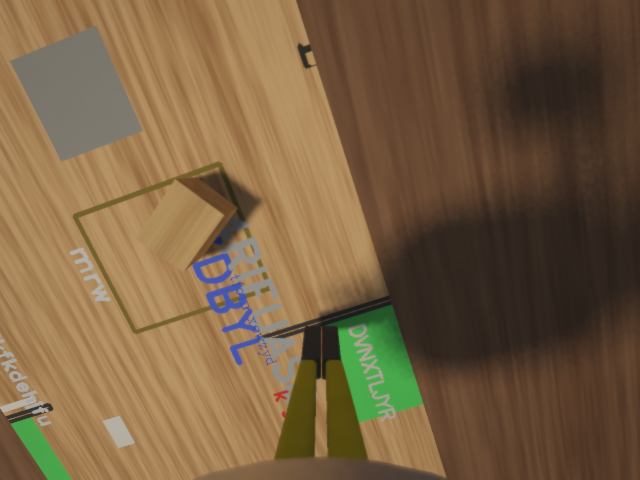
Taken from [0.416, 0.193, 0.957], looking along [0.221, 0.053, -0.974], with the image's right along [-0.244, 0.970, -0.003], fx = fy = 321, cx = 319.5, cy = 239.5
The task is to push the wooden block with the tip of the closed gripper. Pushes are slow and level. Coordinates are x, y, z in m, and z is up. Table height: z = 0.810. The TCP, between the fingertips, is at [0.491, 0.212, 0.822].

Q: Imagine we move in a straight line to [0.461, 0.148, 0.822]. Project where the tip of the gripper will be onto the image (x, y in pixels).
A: [194, 241]

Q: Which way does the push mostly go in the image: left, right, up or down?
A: left

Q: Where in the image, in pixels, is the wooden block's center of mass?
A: [190, 222]

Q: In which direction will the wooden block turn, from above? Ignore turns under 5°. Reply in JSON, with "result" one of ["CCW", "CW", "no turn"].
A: {"result": "CW"}
